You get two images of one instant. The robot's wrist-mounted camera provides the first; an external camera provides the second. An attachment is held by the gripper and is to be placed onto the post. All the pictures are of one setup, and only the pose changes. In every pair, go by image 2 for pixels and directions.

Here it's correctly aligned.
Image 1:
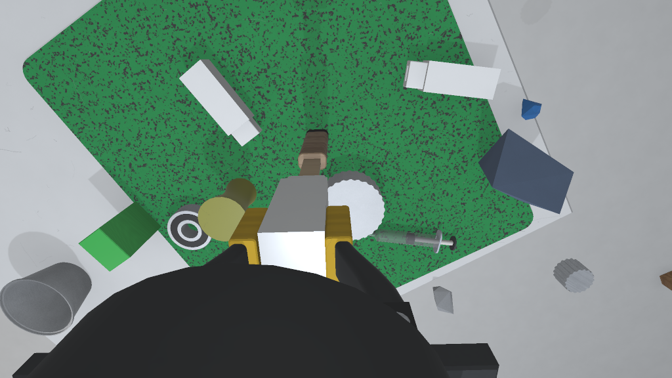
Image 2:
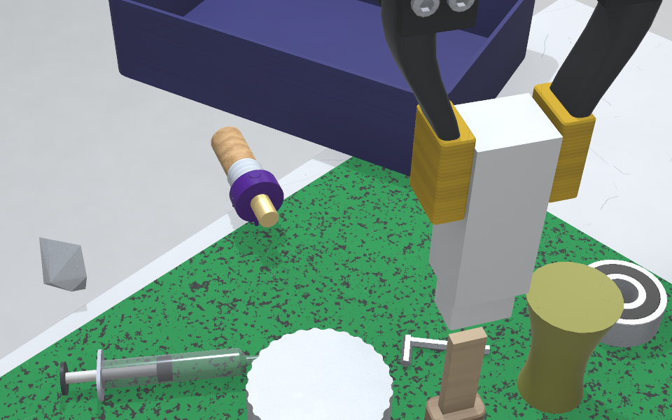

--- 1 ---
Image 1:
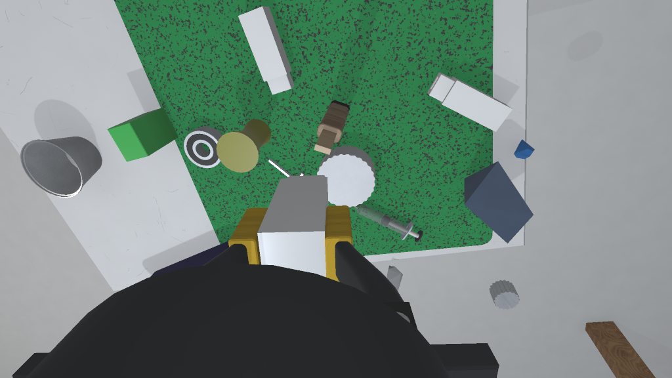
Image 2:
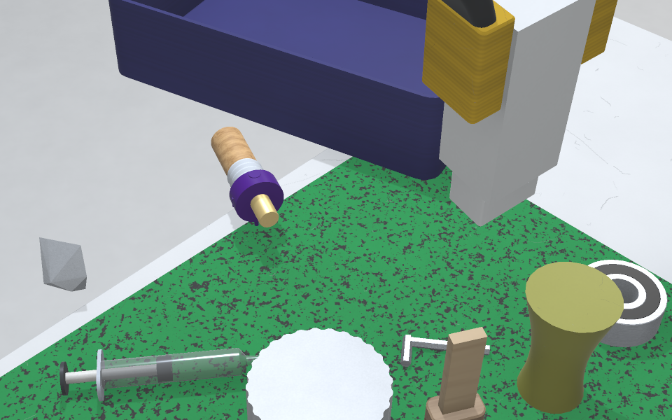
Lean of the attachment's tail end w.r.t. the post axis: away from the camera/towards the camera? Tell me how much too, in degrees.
9° towards
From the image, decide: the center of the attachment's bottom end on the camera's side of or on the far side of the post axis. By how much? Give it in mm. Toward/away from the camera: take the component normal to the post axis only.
0 mm
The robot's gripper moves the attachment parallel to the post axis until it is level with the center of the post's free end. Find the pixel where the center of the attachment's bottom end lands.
(468, 335)
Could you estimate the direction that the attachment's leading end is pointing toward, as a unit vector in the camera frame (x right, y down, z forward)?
[0.01, 0.63, 0.77]
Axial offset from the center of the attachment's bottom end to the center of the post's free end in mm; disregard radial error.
56 mm
